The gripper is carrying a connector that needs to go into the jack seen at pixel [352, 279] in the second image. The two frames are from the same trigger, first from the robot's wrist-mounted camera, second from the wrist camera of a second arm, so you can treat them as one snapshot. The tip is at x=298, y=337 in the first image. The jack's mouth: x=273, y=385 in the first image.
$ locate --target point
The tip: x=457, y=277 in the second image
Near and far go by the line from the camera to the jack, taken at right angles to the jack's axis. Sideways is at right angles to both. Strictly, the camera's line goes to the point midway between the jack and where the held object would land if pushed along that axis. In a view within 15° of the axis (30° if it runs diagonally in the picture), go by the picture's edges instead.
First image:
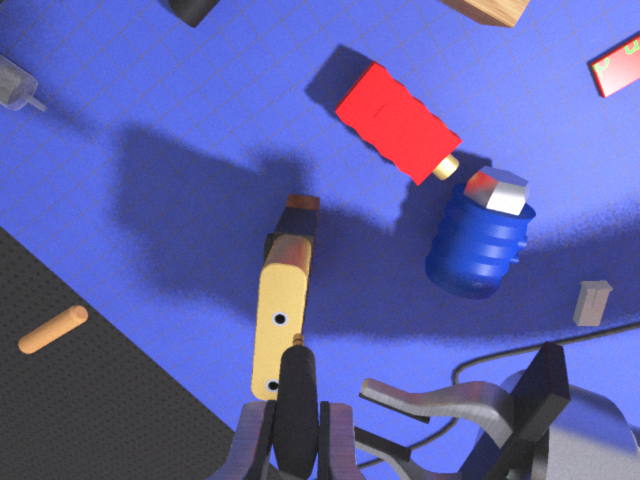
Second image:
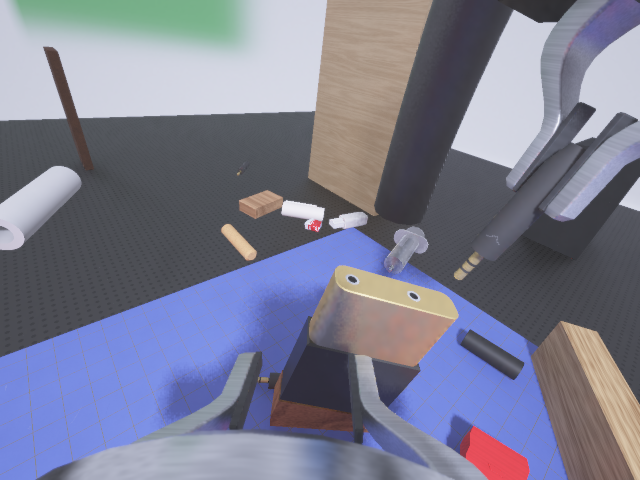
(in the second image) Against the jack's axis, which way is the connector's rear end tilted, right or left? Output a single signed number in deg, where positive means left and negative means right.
-5
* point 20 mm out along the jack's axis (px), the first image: x=265, y=423
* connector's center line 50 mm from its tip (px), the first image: x=295, y=456
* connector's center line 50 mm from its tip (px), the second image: x=572, y=159
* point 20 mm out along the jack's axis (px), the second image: x=372, y=241
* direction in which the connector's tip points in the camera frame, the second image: [-0.38, 0.73, 0.56]
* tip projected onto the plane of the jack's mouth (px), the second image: x=429, y=312
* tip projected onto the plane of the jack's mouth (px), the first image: x=302, y=308
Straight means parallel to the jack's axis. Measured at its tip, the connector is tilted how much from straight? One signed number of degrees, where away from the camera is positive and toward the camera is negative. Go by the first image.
+4°
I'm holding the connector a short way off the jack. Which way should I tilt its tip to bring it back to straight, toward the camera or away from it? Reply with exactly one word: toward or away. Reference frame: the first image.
toward
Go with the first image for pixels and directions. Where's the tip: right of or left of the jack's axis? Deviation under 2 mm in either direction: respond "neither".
right
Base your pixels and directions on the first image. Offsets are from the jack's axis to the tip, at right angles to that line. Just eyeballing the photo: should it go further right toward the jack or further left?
It should go further left.
